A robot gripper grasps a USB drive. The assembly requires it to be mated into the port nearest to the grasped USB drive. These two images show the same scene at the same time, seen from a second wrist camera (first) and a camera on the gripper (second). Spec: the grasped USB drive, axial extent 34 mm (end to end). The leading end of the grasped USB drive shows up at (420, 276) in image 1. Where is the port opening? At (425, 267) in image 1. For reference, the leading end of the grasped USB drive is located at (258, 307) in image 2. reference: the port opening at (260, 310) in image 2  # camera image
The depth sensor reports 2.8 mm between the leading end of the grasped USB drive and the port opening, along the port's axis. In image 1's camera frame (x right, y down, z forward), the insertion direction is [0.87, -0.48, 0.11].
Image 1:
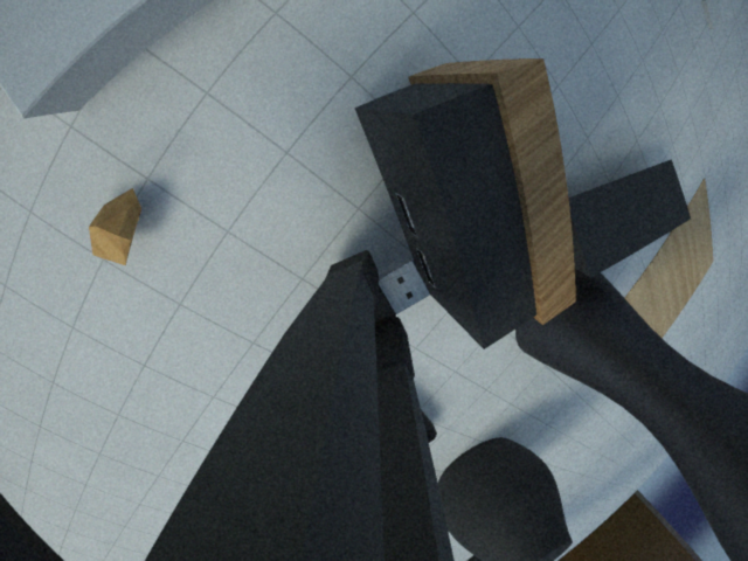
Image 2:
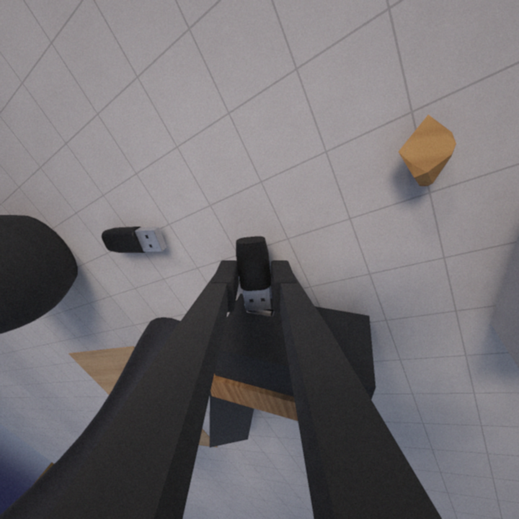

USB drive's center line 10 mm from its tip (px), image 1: (391, 293)
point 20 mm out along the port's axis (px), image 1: (367, 300)
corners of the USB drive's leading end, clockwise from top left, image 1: (409, 257), (412, 260), (431, 294), (427, 290)
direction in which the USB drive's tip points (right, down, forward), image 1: [0.86, -0.50, -0.03]
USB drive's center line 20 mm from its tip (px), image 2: (254, 270)
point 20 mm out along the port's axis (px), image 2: (259, 276)
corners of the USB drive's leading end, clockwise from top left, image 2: (246, 305), (270, 303), (271, 309), (245, 311)
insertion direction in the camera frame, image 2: [0.03, 0.85, 0.52]
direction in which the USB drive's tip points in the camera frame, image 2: [0.10, 0.91, 0.41]
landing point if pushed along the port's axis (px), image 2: (258, 312)
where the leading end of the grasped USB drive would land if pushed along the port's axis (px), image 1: (428, 271)

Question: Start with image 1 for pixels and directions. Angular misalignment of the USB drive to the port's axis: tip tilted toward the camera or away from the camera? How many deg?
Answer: 8° toward

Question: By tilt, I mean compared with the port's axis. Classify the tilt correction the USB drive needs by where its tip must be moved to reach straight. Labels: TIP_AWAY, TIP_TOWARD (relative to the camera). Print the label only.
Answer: TIP_AWAY

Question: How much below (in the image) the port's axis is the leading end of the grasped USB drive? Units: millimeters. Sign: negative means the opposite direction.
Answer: 1

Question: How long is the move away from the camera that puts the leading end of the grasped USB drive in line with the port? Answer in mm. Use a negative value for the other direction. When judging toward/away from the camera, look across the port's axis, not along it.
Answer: 1

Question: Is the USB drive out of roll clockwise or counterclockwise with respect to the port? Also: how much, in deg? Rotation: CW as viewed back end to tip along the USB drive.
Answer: 17° counterclockwise

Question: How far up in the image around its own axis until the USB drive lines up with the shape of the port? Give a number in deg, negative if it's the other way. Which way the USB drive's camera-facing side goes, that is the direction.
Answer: -17

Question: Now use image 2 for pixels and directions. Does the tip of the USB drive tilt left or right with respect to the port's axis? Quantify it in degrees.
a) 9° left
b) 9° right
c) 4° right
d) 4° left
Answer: c

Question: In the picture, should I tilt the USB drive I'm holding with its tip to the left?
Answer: Yes
